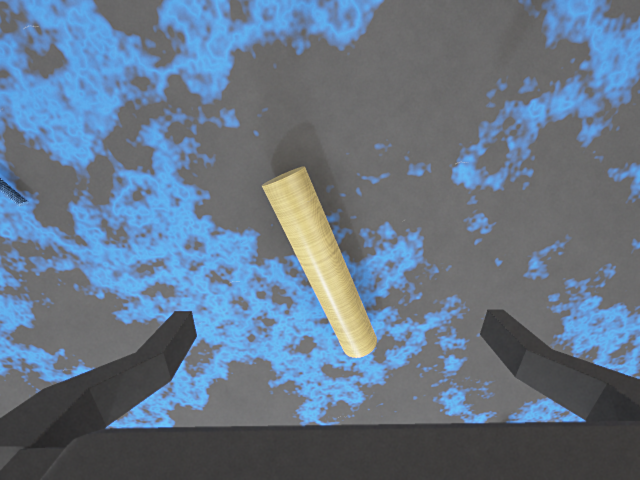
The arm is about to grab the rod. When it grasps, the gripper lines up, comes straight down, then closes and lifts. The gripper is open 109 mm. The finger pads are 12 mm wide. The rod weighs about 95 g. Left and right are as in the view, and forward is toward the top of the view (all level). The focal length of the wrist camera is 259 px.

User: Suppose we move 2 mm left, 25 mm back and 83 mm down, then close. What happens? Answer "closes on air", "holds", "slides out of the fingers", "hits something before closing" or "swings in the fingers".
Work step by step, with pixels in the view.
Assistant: Open fingertips: [248, 272] and [401, 272]
Their height above the table: 23 mm
Way in: clear.
The fingers overlap it by 7 mm from their tips.
They meet a corner or a slope.
That's too steep for friction to hold.
Answer: slides out of the fingers
